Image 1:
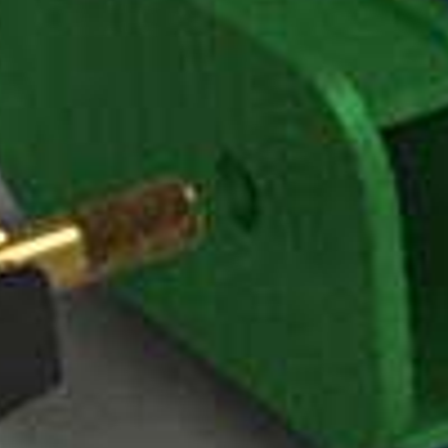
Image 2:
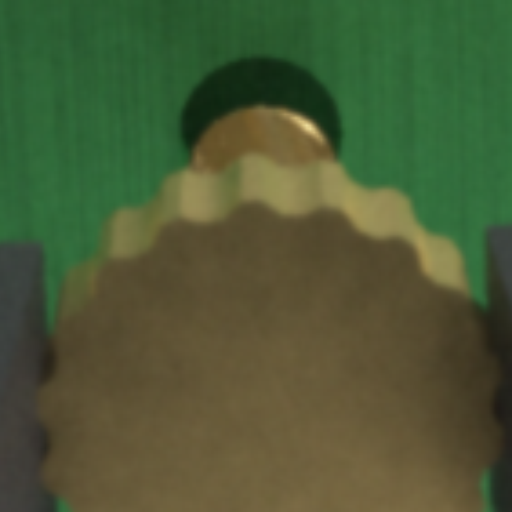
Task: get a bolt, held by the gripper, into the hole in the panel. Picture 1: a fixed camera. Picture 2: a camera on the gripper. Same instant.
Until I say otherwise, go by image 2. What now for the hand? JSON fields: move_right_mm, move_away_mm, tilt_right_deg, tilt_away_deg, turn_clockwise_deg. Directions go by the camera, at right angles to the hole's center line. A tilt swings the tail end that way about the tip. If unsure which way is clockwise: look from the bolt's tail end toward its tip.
{"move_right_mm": 0.0, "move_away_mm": 0.0, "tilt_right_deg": 0, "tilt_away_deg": 0, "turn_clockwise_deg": 0}
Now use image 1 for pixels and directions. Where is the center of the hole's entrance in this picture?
[237, 192]
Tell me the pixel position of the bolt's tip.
[184, 210]
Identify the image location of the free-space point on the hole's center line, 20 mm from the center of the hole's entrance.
[72, 249]
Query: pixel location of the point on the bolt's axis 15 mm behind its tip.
[59, 253]
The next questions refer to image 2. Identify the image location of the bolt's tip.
[261, 177]
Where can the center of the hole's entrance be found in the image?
[260, 135]
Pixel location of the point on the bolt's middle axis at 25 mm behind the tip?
[268, 381]
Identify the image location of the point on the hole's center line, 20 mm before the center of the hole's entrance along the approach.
[266, 276]
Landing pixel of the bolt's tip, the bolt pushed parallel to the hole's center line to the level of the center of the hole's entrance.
[259, 135]
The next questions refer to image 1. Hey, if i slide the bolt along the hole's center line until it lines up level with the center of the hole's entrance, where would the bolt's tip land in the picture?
[237, 192]
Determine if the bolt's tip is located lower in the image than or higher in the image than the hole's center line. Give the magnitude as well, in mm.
0.0 mm
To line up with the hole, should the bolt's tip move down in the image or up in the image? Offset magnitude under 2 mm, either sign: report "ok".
ok
